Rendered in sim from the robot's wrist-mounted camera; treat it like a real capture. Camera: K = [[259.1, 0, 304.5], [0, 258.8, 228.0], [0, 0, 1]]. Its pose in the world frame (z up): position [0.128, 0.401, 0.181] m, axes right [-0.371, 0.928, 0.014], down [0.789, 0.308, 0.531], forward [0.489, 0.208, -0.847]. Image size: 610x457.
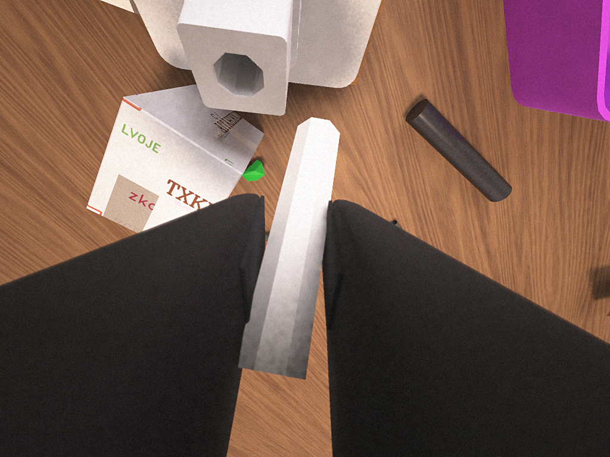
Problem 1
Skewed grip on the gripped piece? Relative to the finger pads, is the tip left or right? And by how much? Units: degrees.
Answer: 7 deg right
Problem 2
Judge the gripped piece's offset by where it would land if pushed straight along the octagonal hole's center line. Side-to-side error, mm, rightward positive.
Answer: 24.4 mm
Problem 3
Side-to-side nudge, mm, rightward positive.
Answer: -24.4 mm
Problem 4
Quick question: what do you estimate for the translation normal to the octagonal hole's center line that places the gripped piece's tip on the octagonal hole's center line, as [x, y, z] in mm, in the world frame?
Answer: [-0.9, -24.9, 6.3]
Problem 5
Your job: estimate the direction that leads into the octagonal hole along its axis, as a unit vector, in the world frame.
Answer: [-0.62, -0.17, -0.77]
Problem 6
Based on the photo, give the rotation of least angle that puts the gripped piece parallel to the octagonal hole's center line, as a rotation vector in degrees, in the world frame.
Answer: [-8, 9, 4]
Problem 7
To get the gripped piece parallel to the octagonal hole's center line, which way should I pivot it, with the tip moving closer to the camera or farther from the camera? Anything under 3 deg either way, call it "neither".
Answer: closer
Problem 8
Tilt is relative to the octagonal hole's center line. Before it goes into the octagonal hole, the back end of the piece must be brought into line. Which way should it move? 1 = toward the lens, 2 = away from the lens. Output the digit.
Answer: 2
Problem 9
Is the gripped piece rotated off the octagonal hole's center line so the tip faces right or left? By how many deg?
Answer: 8 deg right
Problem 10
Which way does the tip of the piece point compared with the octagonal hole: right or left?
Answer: Right
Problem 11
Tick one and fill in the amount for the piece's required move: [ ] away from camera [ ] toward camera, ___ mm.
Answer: Toward camera, 7.9 mm
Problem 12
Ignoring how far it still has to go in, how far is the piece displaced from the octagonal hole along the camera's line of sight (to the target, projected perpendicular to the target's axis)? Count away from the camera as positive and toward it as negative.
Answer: +7.9 mm
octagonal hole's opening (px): (239, 77)
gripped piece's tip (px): (317, 136)
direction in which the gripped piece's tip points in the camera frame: [0.16, -0.86, 0.49]
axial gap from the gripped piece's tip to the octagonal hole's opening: 9.0 mm
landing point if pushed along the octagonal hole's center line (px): (319, 113)
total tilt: 13 deg
